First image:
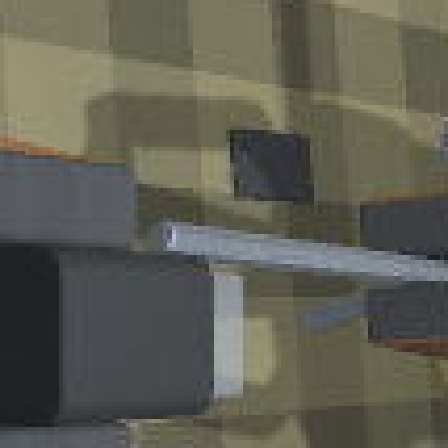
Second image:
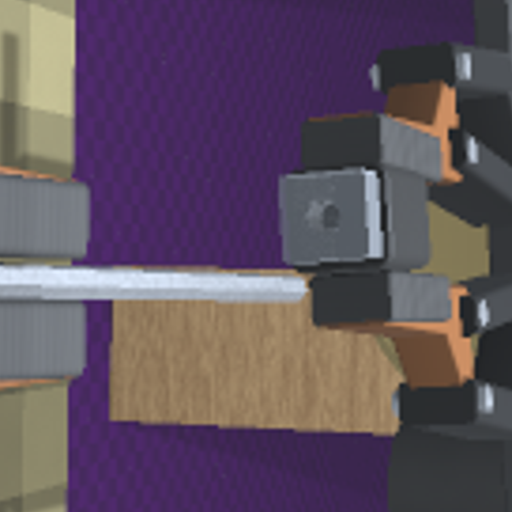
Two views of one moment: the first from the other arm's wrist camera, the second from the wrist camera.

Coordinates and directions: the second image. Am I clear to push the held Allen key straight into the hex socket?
Not yet. Tilt the held Allen key's back end 8.0 deg towards the camera, pivoting on its tip. Roll it 17.9 deg counterclockwise, as seen from its back end. Move the held Allen key 10 mm up in the image and 3 mm towards the camera. Then guide it straight in.
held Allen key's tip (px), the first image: (159, 238)
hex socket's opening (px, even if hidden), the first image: (191, 334)
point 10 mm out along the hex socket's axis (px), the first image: (258, 333)
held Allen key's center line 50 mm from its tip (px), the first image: (389, 267)
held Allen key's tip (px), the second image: (296, 288)
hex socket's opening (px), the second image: (323, 216)
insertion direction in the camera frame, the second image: [0.25, -0.01, 0.97]
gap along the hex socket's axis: 0 mm
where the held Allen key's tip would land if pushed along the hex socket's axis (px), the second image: (297, 288)
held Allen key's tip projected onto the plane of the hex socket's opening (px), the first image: (156, 238)
